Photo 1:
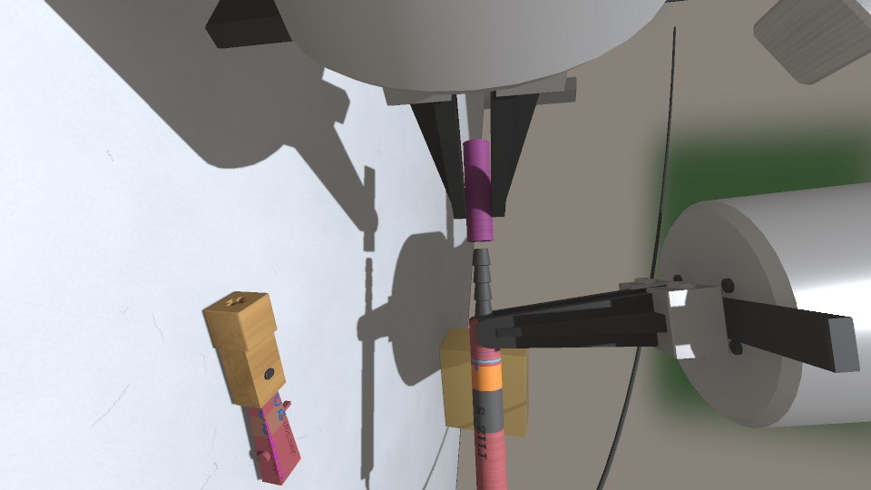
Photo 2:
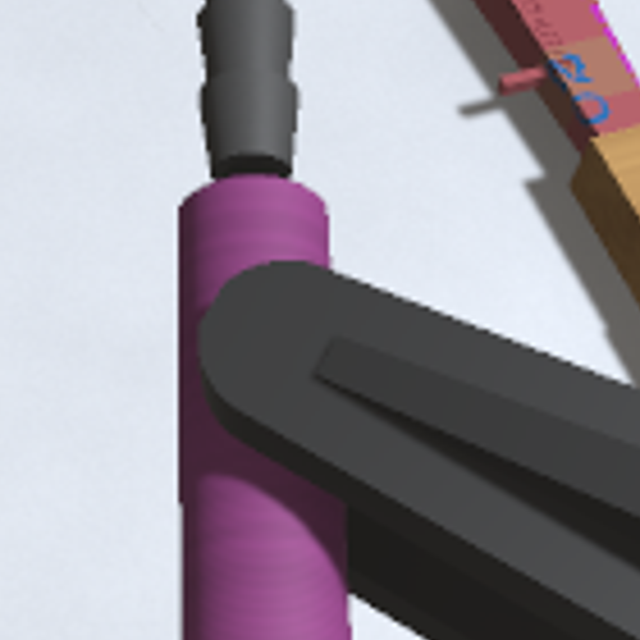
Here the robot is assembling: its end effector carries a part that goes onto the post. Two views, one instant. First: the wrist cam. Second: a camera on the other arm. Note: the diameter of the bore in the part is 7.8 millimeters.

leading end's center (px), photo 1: (480, 241)
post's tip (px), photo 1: (480, 248)
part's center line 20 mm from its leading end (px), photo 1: (478, 191)
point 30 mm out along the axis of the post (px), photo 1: (477, 174)
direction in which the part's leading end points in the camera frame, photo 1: [0.04, 1.00, -0.03]
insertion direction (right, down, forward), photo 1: [0.04, 1.00, -0.03]
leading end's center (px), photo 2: (252, 210)
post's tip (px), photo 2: (251, 173)
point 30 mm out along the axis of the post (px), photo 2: (264, 589)
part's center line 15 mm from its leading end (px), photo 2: (258, 410)
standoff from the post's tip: 3 mm
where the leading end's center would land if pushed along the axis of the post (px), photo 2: (251, 173)
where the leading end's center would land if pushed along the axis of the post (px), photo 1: (480, 248)
